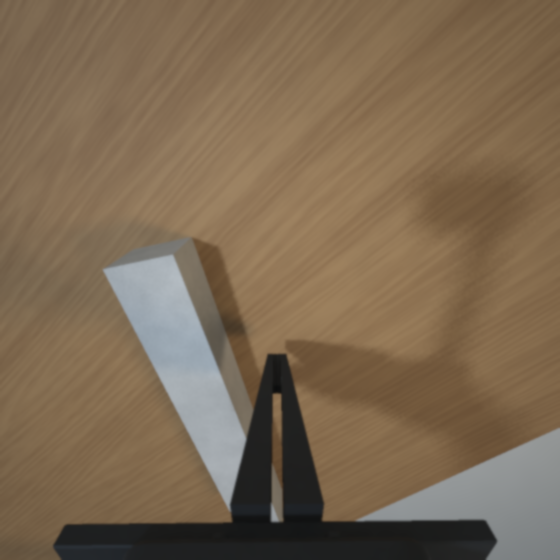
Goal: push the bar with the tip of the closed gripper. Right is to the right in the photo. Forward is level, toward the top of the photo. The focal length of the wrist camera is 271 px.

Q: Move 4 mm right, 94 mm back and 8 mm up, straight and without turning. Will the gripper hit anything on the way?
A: No.

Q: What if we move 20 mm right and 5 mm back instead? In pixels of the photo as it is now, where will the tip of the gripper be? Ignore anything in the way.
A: [308, 363]
